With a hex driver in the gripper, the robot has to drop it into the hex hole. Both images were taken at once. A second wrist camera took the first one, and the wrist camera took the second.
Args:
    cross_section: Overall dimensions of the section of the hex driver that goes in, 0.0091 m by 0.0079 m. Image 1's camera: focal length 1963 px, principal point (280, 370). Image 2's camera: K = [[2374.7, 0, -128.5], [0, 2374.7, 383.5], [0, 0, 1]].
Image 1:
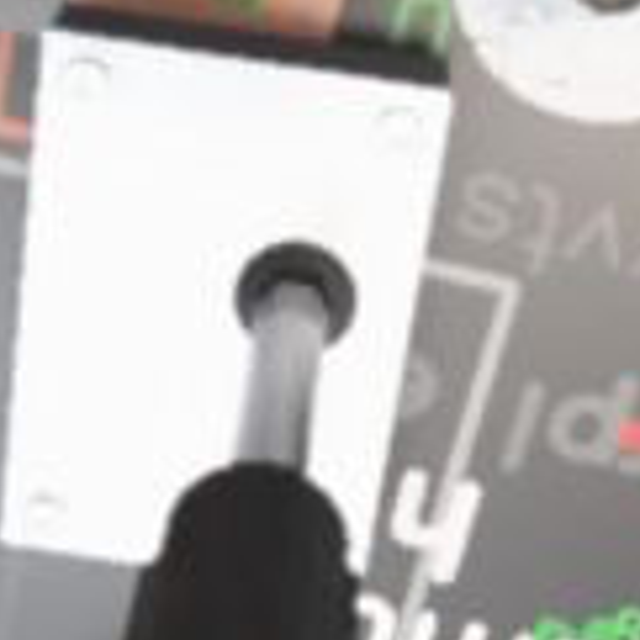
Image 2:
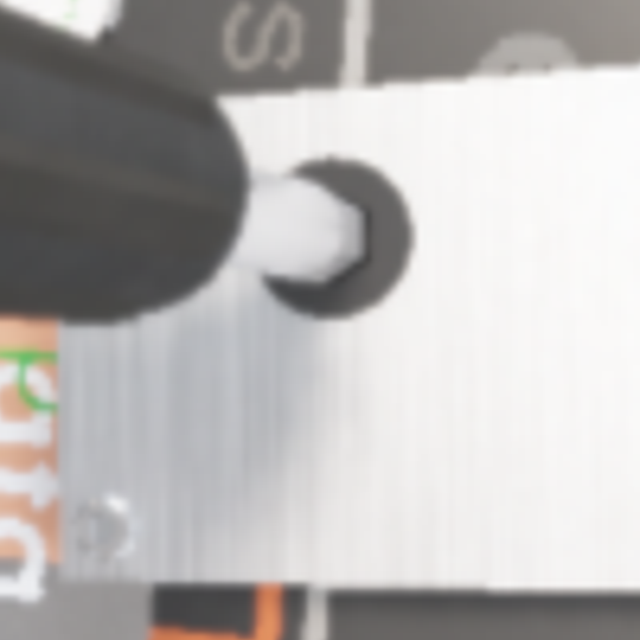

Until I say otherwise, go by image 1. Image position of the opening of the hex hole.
(295, 301)
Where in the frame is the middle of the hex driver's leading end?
(293, 310)
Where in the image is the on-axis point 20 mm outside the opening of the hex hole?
(284, 372)
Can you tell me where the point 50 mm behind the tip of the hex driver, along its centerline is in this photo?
(261, 516)
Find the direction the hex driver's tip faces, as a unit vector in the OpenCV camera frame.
[0.07, -0.45, 0.89]
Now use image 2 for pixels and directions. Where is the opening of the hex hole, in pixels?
(330, 237)
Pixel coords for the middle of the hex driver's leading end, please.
(323, 236)
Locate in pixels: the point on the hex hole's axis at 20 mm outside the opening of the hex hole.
(272, 223)
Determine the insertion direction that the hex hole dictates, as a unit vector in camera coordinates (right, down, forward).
[0.44, 0.01, 0.90]
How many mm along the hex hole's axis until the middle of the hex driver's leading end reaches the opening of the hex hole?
2.7 mm
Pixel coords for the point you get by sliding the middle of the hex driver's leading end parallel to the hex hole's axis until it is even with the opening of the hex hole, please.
(331, 237)
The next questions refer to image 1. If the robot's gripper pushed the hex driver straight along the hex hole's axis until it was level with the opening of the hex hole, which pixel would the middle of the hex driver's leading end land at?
(294, 301)
